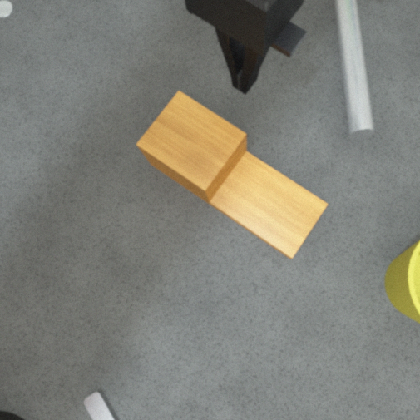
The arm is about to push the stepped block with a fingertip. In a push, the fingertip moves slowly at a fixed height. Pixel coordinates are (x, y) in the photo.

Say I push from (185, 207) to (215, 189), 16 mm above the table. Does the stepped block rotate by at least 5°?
Yes
